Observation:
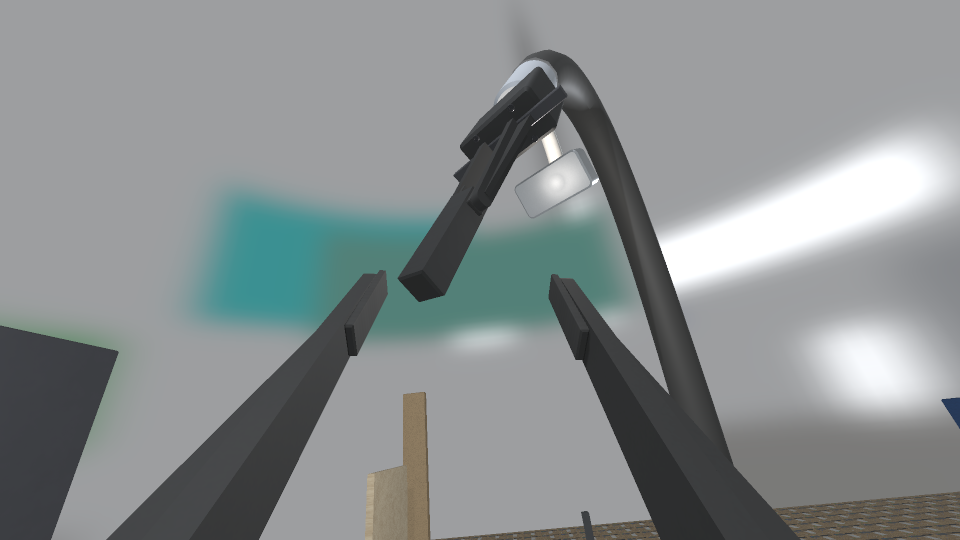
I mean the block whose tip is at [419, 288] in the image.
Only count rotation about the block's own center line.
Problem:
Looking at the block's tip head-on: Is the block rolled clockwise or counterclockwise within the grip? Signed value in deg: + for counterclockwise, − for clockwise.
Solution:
-10

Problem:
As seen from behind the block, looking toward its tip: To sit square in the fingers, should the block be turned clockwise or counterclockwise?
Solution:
clockwise
